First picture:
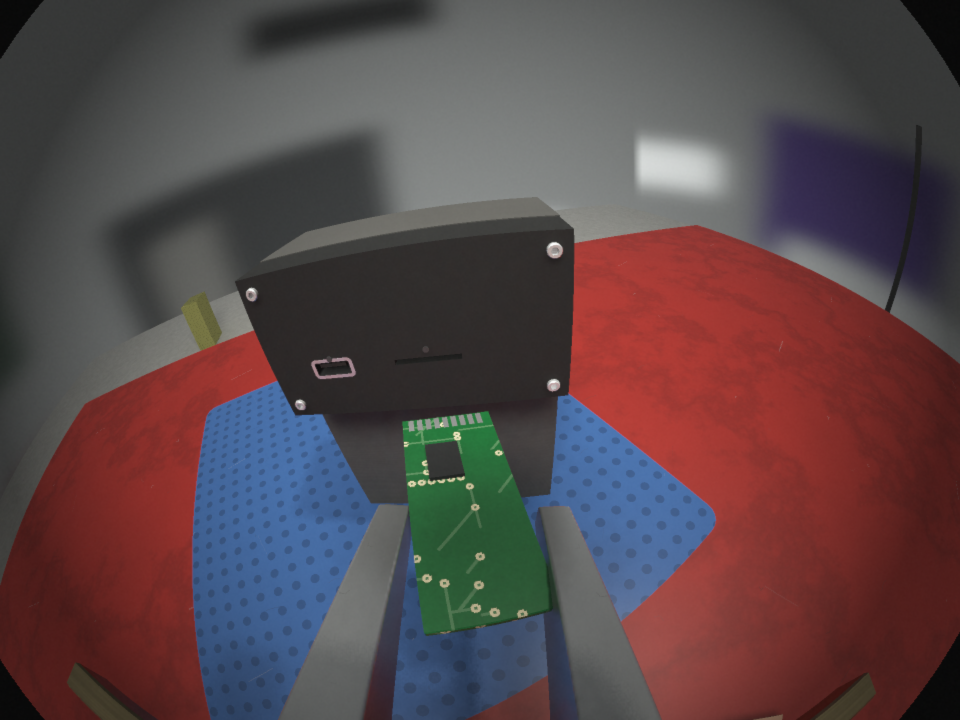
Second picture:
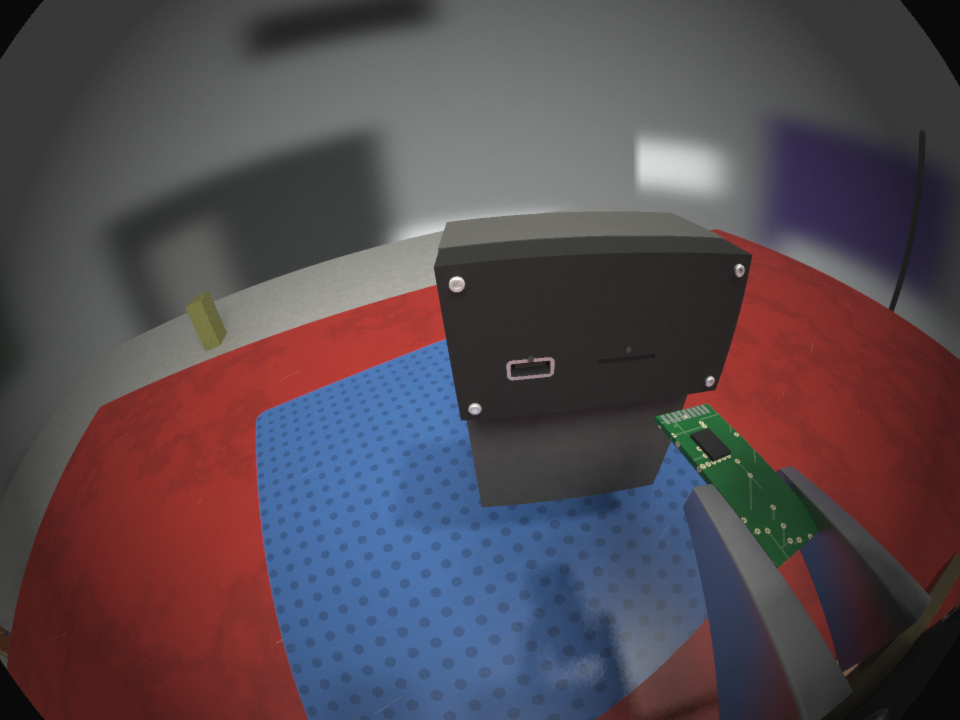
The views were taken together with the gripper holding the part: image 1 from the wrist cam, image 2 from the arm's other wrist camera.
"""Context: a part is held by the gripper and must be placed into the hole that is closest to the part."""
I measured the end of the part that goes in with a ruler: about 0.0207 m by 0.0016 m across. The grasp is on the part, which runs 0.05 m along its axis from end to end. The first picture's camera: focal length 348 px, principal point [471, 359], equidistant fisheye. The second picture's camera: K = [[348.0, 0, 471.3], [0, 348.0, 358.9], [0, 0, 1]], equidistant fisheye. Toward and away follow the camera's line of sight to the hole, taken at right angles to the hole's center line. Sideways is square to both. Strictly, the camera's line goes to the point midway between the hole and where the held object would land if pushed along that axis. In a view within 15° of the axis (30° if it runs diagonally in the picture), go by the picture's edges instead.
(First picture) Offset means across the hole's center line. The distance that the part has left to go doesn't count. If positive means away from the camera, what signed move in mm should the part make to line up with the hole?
+2.3 mm
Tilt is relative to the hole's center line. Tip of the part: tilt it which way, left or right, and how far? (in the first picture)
10° to the right
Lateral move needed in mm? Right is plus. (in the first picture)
-6.8 mm
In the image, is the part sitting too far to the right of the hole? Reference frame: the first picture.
Yes
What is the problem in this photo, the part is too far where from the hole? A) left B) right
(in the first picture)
B
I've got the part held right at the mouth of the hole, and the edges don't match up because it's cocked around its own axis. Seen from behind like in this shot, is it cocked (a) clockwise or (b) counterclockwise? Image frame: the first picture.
a
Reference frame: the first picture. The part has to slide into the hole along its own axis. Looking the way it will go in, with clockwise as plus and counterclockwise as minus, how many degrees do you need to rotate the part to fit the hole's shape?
-7°
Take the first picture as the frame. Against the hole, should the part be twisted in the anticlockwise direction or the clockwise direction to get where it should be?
anticlockwise
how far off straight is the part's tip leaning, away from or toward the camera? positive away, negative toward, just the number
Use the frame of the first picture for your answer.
+6°
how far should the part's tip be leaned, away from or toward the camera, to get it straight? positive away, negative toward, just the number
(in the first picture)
-6°
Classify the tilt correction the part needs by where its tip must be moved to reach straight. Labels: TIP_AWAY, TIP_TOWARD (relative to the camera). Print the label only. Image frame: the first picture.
TIP_TOWARD
